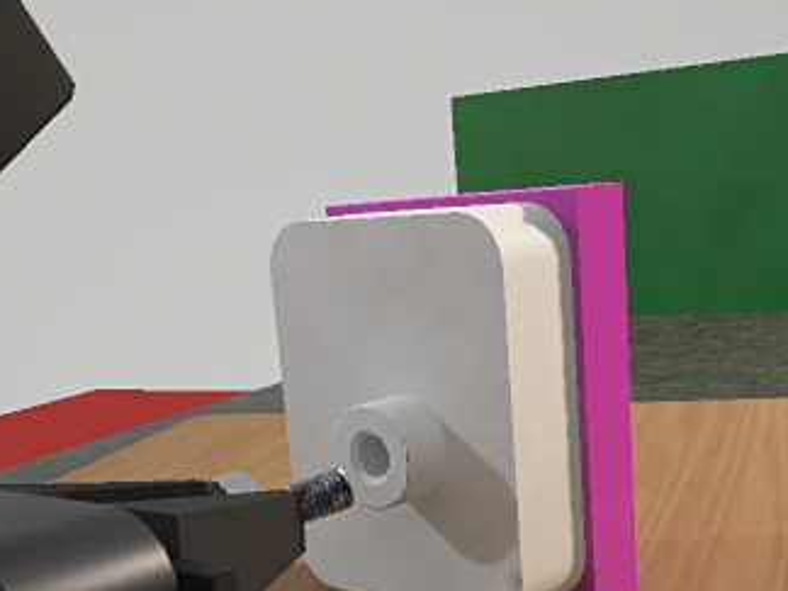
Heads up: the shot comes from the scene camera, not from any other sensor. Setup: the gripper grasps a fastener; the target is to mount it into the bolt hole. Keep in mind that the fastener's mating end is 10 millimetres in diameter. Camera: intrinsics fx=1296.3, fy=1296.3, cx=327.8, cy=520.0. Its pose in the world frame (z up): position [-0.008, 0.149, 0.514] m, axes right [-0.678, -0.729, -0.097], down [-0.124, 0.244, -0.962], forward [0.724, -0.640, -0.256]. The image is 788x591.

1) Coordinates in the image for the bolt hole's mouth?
[369, 457]

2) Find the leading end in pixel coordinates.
[344, 488]

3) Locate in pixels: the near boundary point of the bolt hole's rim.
[383, 453]

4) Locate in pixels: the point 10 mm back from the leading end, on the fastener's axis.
[307, 501]

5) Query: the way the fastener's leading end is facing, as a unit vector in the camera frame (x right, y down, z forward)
[0.87, -0.31, 0.39]

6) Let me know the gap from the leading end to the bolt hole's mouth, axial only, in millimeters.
9.2 mm

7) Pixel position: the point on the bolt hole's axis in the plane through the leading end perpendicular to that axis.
[341, 466]

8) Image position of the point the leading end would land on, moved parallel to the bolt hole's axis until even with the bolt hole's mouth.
[371, 479]

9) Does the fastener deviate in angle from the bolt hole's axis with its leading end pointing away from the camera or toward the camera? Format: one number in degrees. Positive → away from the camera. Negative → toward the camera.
-17

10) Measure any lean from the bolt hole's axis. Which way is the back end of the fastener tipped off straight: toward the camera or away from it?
The back end is tipped away from the camera.

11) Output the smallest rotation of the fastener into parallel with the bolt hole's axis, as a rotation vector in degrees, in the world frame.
[7, 0, 16]

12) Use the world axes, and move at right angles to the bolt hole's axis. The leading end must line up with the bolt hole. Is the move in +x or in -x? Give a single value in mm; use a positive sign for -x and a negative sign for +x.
-0.2

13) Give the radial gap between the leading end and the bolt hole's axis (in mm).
5.3 mm
